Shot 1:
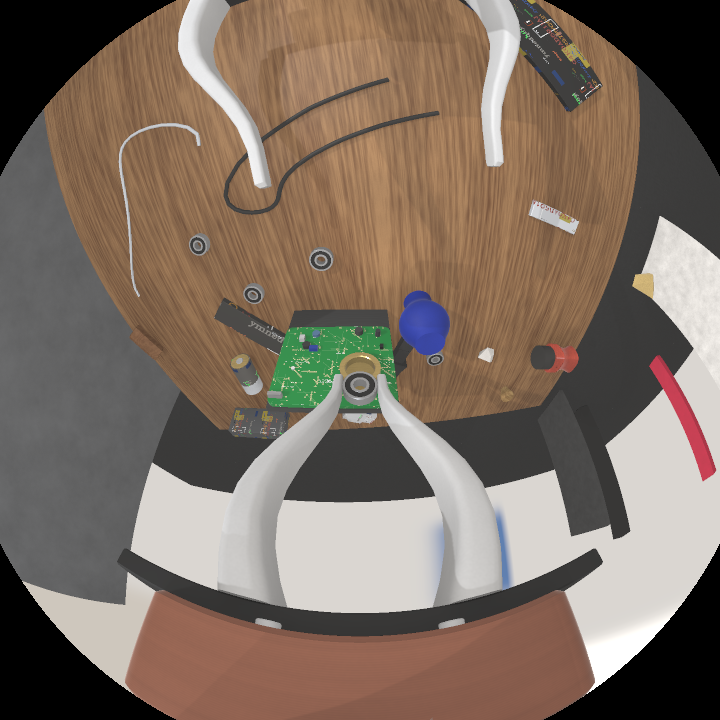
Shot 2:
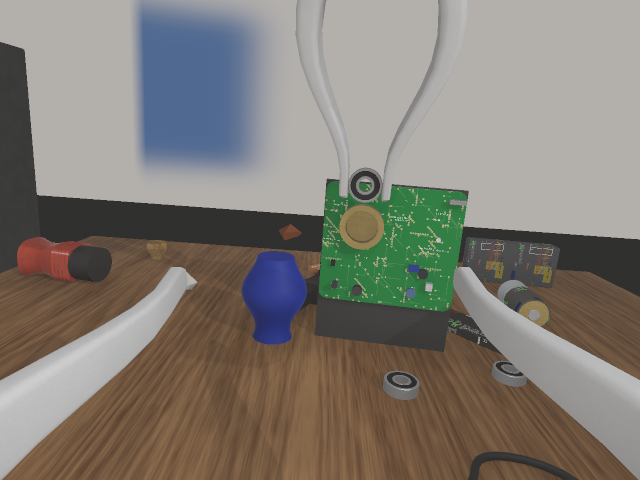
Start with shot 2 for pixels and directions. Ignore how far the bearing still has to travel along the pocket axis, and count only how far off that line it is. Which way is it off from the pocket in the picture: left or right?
Right
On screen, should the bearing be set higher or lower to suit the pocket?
lower
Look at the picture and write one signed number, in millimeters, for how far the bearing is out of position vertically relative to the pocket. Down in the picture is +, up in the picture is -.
-28.4 mm
